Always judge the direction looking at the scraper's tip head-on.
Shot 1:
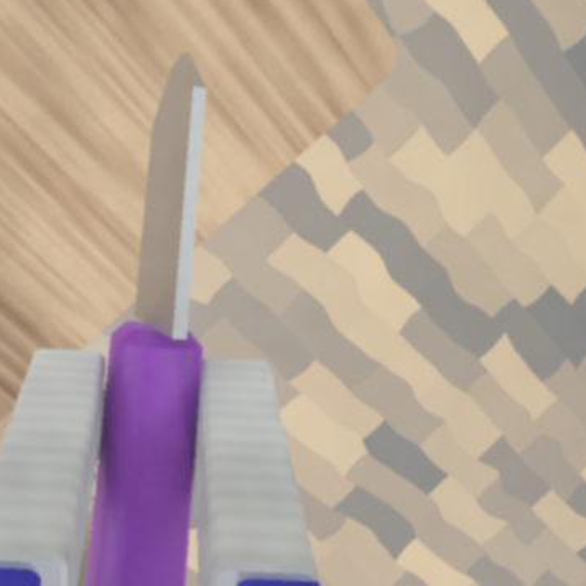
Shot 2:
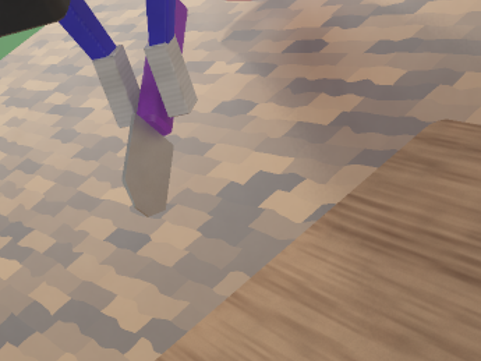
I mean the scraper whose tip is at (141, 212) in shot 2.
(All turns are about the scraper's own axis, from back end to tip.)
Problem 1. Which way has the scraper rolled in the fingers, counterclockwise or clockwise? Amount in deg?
13 degrees counterclockwise

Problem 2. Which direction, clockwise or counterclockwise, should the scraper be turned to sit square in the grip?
Clockwise

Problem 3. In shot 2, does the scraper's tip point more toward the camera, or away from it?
Toward
